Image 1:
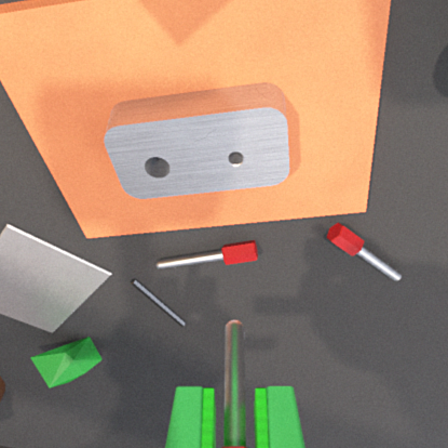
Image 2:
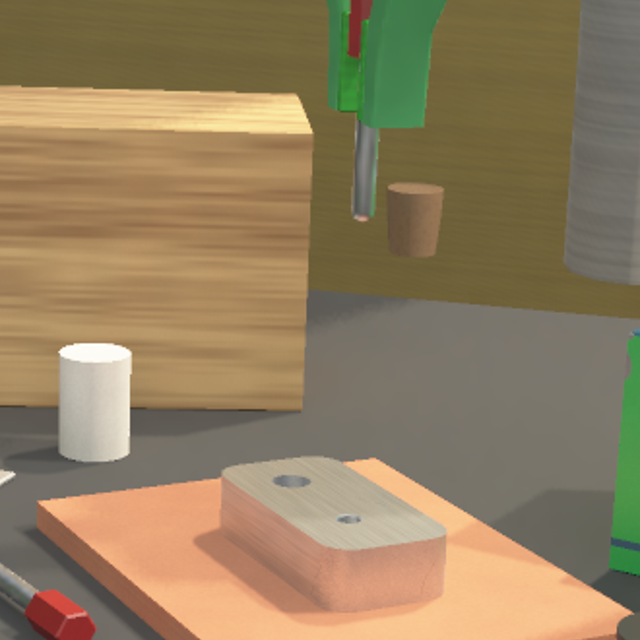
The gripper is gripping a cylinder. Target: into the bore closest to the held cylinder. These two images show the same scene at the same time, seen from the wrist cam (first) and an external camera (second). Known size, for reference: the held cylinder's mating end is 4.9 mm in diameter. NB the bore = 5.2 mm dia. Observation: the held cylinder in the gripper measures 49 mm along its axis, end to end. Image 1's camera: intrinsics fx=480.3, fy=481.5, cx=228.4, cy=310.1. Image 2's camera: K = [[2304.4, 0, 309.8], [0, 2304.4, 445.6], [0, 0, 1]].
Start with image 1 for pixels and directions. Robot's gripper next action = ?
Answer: It's lined up and straight, so guide it straight in.
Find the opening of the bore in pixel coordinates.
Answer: [235, 158]
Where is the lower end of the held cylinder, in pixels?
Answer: [234, 321]
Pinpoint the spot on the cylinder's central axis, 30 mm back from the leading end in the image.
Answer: [235, 434]
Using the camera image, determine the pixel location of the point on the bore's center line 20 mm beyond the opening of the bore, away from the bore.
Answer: [235, 199]
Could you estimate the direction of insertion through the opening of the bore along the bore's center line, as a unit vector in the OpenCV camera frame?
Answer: [0.01, -0.82, 0.58]
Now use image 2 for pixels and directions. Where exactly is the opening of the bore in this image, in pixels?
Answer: [348, 518]
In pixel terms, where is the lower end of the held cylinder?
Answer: [362, 221]
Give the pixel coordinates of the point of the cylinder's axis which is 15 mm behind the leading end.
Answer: [366, 149]
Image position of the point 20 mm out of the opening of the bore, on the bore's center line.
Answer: [352, 430]
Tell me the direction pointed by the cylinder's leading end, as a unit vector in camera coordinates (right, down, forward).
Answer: [-0.05, 0.95, 0.31]
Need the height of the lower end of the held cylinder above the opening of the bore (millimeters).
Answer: 66 mm
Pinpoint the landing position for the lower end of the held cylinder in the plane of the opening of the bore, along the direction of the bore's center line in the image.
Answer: [348, 518]
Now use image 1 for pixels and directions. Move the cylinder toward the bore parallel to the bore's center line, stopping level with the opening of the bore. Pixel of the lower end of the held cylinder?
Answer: [235, 158]
